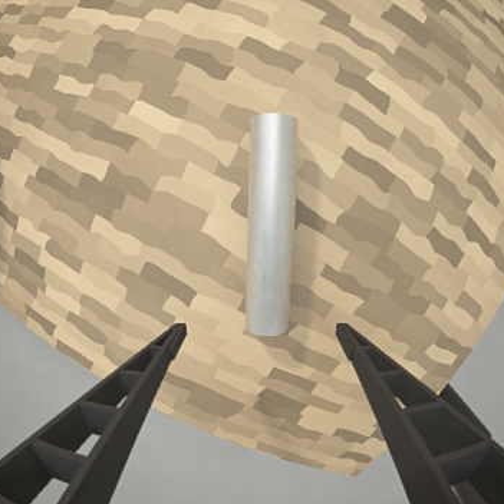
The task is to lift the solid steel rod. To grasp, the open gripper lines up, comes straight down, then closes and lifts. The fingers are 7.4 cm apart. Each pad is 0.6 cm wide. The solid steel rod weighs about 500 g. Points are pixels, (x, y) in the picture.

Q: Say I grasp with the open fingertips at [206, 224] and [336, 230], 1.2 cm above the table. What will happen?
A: It's held firmly, and lifts cleanly.
